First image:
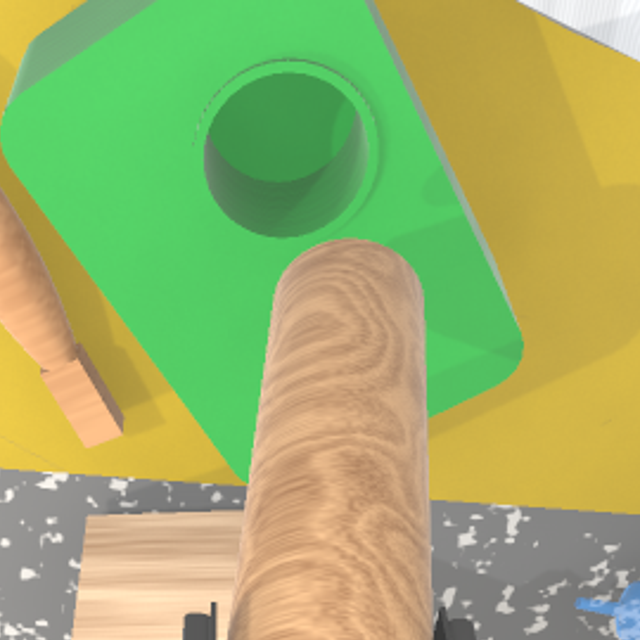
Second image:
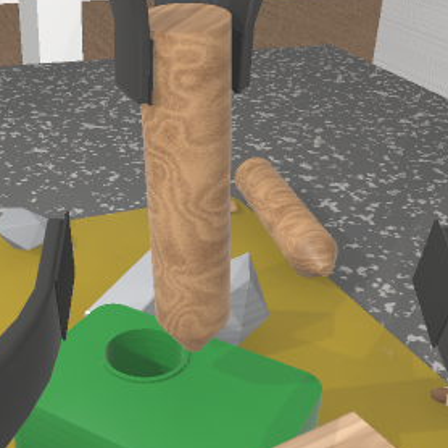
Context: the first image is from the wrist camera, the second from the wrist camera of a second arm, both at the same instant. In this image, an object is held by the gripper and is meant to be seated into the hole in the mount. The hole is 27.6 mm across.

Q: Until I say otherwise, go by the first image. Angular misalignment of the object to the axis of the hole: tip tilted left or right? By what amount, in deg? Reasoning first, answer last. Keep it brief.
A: Tip at (350, 262)
50 mm back along its center line: (340, 442)
If it were straight, that would be at (379, 430)
The difference has a component of 40.6 px left
At about 7.17 px/mm, that's 40.6 / 7.17 = 5.7 mm
Its back end leans asin(5.7 / 50) = 7° that way, so its tip points right
=> 7° right
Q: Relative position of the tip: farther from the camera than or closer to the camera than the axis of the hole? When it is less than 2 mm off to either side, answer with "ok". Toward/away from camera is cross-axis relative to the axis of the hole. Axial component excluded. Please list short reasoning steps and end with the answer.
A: The first image: tip at (350, 262), hole at (285, 159)
The second image: tip at (193, 345), hole at (144, 351)
Let g be the gap along the axis, d the offset away from the first image's camera, and s the offset to the right in the first image
s ≈ 8.3 mm
In the first image it looks 17.6 mm out along the axis: 0.38 g + 0.92 d - 0.05 s = 17.6
In the second image it looks 2.1 mm out along the axis: 0.79 g - 0.48 d + 0.38 s = 2.1
Solving: g = 8.4 mm, d = 16.1 mm
=> Farther
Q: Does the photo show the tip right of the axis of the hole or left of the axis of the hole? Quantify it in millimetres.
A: 8.3 mm right
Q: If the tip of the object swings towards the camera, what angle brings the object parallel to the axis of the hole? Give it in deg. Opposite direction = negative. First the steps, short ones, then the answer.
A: Tip at (350, 262)
50 mm back along its center line: (340, 442)
If it were straight, that would be at (379, 430)
The difference has a component of 7.5 px farther from the camera
At about 5.86 px/mm, that's 7.5 / 5.86 = 1.3 mm
Its back end leans asin(1.3 / 50) = 1° that way, so its tip points closer to the camera
=> -1
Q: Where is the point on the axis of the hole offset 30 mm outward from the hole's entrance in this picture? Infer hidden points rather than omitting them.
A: (294, 241)
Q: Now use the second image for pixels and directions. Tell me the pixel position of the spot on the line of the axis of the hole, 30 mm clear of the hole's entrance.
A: (145, 278)
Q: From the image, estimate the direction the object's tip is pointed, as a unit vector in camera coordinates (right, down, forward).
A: [0.03, 0.83, 0.56]
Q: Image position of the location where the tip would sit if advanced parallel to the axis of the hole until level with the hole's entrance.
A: (192, 365)
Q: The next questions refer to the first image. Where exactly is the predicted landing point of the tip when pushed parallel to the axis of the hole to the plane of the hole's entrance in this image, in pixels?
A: (346, 239)
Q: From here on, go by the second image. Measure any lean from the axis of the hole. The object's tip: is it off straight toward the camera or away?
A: Away, by 5°.
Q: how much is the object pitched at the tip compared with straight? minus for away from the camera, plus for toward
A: -5°
